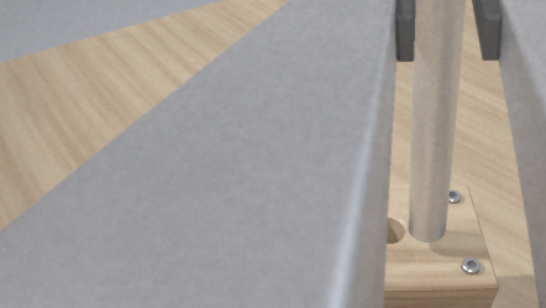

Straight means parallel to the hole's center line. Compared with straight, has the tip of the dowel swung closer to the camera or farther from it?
farther
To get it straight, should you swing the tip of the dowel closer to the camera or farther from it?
closer
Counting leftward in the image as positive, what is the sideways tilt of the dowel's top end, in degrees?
7.2°
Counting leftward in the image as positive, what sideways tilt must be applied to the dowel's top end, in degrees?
-7.2°
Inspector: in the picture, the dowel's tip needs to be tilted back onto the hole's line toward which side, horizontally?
Left
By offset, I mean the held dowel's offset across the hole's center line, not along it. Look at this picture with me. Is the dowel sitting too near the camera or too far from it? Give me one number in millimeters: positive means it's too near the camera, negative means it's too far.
+2 mm
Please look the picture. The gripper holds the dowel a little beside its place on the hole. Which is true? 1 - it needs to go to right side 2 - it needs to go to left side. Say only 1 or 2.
2
